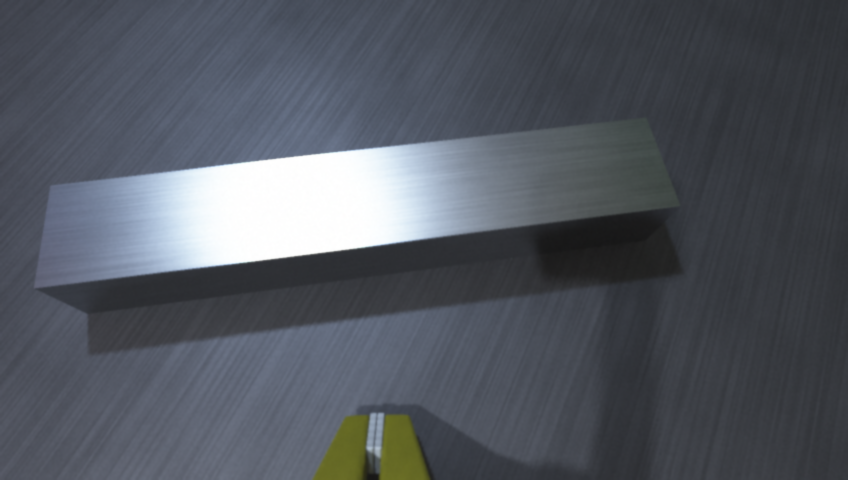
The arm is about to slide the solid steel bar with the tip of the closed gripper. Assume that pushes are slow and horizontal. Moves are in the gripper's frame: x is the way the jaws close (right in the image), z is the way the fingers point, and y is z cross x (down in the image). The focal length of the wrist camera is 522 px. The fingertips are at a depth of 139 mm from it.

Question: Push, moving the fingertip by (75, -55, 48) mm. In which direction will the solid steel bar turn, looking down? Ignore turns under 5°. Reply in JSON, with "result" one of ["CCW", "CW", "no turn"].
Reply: {"result": "CCW"}

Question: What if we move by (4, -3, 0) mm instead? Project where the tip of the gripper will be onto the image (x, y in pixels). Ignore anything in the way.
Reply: (393, 415)

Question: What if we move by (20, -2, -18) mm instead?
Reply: (457, 465)
